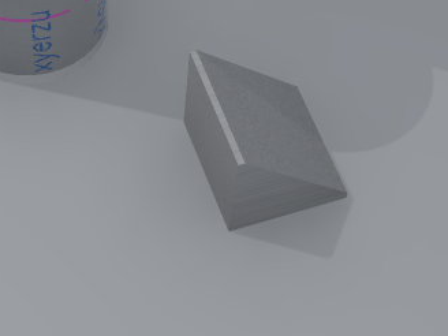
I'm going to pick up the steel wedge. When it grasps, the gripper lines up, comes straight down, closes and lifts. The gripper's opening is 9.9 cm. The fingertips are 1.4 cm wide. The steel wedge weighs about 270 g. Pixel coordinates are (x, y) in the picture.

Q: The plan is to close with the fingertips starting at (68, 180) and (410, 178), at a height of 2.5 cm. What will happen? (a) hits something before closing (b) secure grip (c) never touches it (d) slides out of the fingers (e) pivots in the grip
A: e
